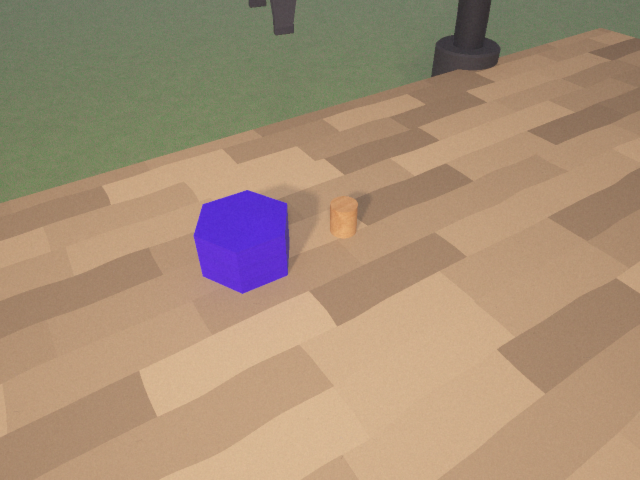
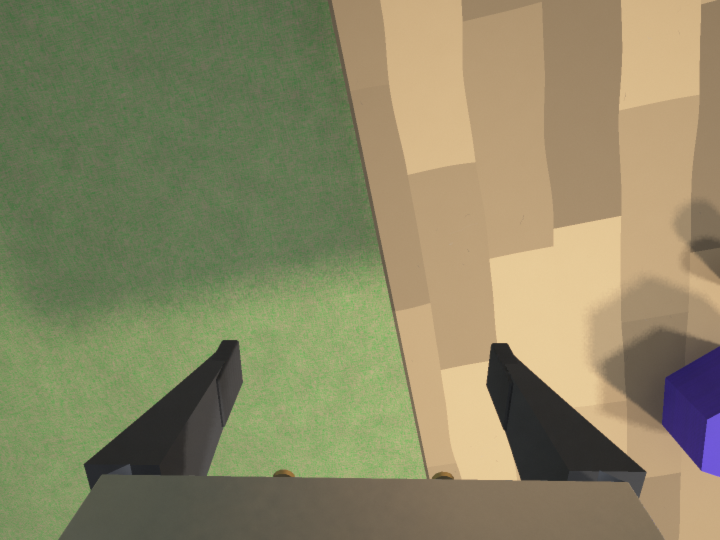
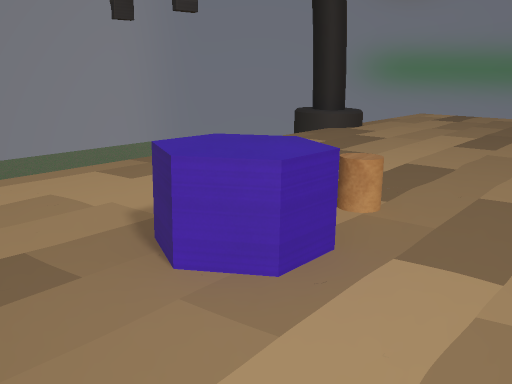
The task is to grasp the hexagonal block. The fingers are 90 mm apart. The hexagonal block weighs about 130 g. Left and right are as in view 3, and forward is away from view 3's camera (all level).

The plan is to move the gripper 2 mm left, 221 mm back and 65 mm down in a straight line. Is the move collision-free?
Yes.
